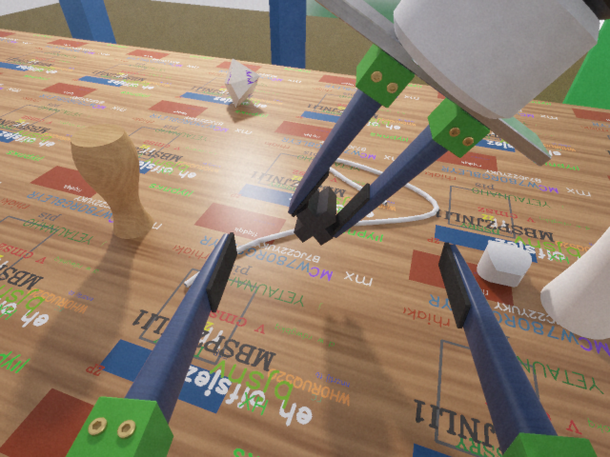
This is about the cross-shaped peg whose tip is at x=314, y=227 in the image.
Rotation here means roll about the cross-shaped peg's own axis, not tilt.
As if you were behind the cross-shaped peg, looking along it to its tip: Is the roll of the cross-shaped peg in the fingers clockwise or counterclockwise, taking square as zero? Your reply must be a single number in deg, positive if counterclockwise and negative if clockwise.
20
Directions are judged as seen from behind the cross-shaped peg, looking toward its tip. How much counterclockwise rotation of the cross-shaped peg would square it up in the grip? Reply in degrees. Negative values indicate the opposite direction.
-20
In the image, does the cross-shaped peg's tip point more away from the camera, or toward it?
toward
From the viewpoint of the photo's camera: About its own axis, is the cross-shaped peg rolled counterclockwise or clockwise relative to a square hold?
clockwise
